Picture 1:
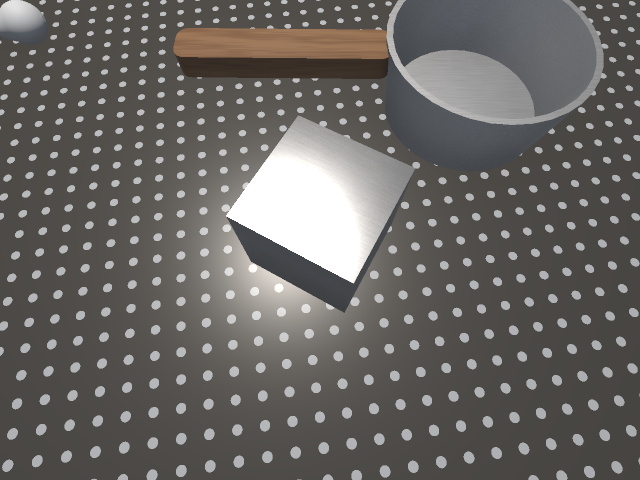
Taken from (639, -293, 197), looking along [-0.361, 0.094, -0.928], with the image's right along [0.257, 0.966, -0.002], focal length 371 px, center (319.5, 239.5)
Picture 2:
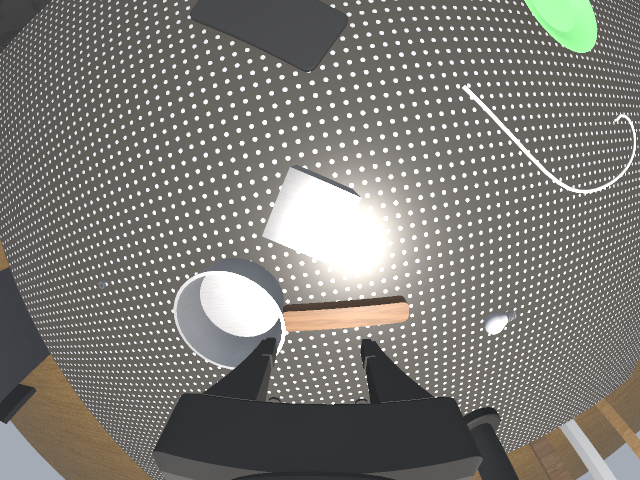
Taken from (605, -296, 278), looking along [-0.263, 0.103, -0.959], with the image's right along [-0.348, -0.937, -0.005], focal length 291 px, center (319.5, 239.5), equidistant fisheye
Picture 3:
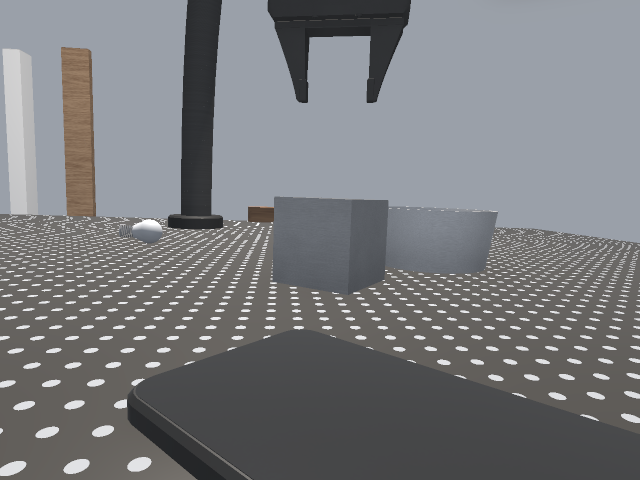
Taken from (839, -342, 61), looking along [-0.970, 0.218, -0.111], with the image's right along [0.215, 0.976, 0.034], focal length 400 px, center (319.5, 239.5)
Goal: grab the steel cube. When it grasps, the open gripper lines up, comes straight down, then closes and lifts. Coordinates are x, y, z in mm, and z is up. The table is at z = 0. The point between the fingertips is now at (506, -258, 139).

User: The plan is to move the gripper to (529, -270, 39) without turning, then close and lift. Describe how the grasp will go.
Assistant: It slips out as the fingers close.

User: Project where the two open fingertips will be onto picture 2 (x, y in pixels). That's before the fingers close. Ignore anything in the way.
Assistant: (295, 250) and (353, 251)

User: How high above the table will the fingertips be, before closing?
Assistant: 39 mm

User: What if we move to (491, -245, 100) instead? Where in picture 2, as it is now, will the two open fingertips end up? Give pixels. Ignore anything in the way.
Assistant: (276, 332) and (344, 334)

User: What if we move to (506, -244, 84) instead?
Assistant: (270, 306) and (335, 308)

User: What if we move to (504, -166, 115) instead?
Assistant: (177, 352) and (237, 360)

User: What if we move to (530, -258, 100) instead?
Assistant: (270, 283) and (343, 284)

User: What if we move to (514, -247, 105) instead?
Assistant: (265, 310) and (337, 312)

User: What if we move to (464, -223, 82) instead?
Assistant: (269, 352) and (328, 354)

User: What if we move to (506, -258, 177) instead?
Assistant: (266, 389) and (369, 391)

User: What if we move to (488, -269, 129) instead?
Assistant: (306, 352) and (383, 351)
